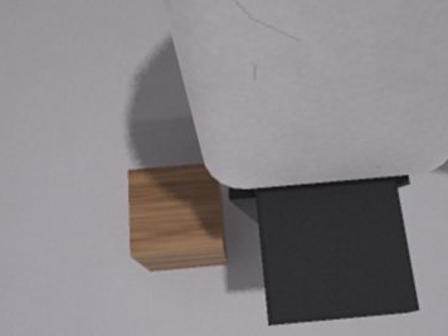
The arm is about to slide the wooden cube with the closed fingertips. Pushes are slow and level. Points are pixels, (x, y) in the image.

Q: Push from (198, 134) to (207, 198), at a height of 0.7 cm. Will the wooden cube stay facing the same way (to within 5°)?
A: No
